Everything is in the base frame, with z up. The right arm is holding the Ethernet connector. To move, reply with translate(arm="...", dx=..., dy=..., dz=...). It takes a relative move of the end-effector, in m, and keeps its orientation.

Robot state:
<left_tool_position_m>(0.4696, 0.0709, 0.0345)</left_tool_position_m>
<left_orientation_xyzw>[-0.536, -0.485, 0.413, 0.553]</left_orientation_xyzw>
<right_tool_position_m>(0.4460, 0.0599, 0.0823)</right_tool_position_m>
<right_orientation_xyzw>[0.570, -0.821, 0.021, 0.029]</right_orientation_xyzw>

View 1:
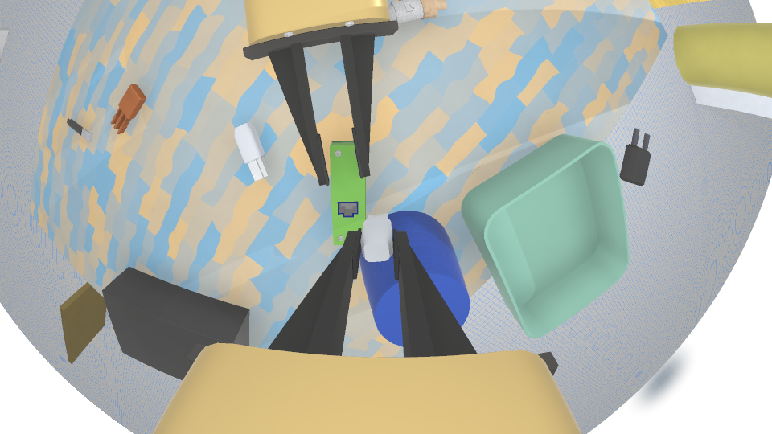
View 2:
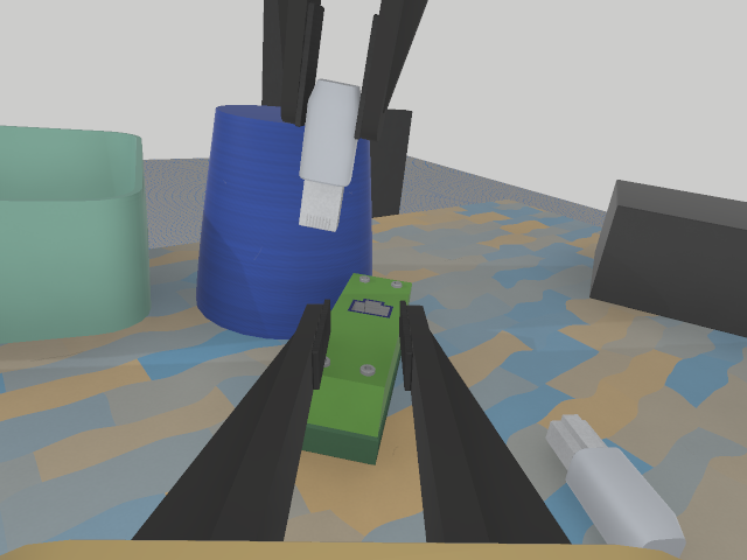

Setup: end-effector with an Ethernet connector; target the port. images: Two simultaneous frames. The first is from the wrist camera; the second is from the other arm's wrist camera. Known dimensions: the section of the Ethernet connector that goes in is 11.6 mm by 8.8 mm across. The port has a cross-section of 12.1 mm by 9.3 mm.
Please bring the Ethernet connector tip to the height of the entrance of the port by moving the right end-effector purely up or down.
translate(arm="right", dx=0.0000, dy=0.0000, dz=-0.0265)
